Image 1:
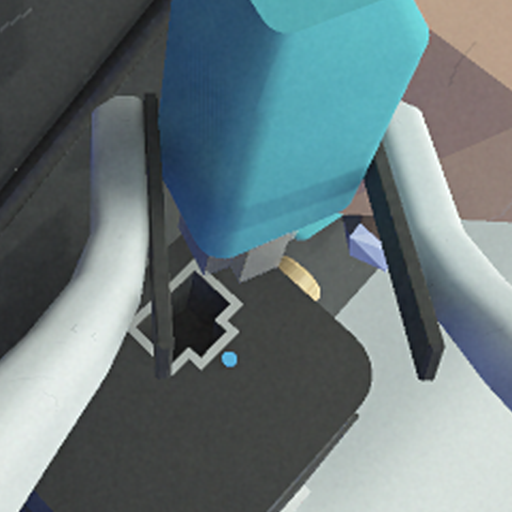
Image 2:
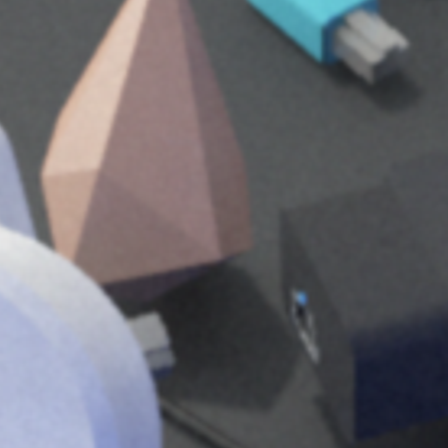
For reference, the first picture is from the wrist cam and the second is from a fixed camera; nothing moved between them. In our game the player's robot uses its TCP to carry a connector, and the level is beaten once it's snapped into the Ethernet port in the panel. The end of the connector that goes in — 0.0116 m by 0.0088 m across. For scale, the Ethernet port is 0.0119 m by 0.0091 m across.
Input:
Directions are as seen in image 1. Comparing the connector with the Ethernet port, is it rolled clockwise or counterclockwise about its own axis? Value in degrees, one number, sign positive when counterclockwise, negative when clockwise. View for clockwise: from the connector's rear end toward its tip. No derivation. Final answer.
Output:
-20.5
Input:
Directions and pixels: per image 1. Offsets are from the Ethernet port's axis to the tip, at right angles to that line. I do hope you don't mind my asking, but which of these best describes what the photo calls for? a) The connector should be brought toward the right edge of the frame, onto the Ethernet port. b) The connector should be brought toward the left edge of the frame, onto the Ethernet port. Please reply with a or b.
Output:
b
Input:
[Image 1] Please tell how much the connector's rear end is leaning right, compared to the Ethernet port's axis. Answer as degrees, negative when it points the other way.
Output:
0.0
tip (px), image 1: (235, 233)
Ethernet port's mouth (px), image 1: (183, 315)
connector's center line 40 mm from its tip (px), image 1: (290, 43)
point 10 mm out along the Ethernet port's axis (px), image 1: (189, 289)
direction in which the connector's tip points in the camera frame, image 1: [0.00, 0.55, 0.84]
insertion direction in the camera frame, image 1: [0.00, 0.55, 0.84]
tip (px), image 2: (165, 344)
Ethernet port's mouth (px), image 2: (304, 325)
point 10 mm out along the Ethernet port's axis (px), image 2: (259, 338)
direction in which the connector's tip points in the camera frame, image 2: [0.92, -0.27, 0.29]
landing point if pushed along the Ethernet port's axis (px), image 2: (300, 308)
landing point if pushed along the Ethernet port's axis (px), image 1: (211, 318)
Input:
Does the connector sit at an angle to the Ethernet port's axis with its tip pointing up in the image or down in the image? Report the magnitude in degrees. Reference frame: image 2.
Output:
0.0°
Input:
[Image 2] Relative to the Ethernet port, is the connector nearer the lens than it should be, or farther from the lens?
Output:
Nearer
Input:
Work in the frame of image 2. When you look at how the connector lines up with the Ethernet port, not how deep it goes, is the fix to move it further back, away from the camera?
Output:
Yes
